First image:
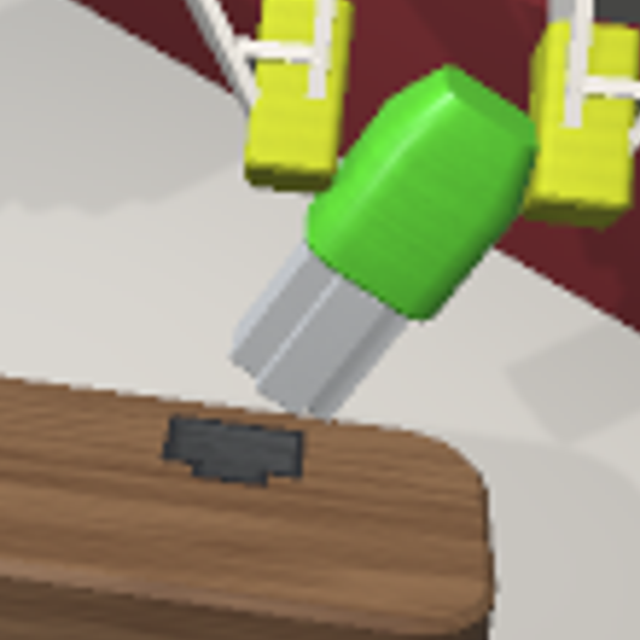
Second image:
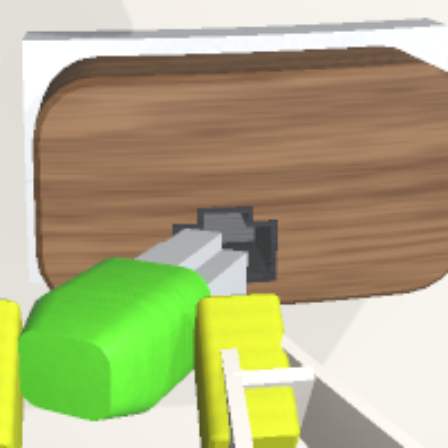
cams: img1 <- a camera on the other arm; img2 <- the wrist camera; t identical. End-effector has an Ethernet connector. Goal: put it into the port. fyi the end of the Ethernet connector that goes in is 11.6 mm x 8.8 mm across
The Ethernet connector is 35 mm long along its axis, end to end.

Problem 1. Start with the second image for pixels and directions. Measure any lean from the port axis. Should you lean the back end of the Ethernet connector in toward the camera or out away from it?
away
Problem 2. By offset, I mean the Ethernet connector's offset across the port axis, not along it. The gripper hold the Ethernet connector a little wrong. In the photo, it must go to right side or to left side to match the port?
Right side
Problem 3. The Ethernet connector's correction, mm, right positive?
3.3 mm
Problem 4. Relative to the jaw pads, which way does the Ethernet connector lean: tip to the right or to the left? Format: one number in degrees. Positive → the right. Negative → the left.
28
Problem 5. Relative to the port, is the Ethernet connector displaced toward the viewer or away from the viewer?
Toward the viewer
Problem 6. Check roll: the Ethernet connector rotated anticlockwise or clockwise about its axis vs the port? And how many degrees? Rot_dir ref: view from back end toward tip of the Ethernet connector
0 degrees
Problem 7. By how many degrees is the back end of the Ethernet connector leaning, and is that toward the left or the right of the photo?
27°, toward the left.
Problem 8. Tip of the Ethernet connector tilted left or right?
Right
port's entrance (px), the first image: (234, 446)
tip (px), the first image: (279, 375)
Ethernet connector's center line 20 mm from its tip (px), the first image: (397, 226)
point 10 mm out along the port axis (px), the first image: (243, 358)
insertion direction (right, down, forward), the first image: [-0.07, 0.94, 0.32]
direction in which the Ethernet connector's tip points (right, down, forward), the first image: [-0.53, 0.77, 0.36]
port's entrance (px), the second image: (225, 253)
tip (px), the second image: (204, 270)
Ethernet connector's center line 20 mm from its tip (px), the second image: (132, 325)
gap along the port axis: 9.3 mm
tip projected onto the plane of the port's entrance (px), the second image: (197, 246)
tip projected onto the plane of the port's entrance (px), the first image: (271, 457)
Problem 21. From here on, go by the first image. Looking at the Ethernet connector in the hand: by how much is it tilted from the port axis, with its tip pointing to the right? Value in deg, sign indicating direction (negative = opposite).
-28
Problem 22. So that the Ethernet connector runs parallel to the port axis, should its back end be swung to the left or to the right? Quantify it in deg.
28 degrees left
